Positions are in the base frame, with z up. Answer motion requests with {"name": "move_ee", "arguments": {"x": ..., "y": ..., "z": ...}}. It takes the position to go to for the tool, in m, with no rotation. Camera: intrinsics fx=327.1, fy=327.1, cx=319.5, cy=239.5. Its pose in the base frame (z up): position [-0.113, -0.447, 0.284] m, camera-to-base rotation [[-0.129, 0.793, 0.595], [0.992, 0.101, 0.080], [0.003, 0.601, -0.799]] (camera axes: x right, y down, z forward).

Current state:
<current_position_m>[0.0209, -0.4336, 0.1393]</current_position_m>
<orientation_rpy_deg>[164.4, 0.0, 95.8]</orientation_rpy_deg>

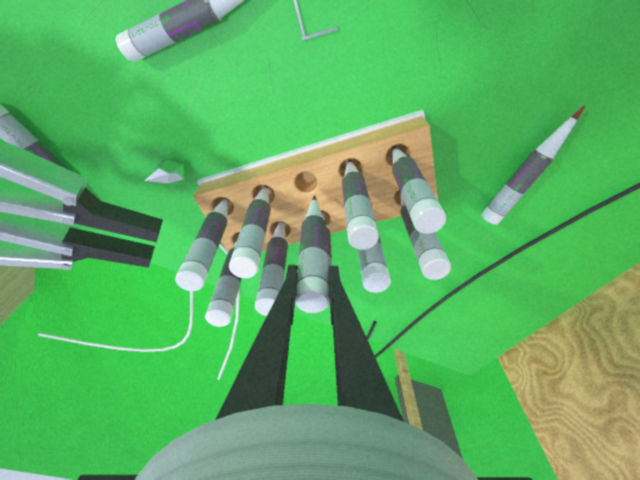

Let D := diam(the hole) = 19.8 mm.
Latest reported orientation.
[164.4, 0.0, 95.8]
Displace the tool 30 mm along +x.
{"name": "move_ee", "arguments": {"x": 0.0509, "y": -0.4336, "z": 0.1393}}
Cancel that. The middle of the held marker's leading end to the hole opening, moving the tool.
{"name": "move_ee", "arguments": {"x": 0.0177, "y": -0.4415, "z": 0.1241}}
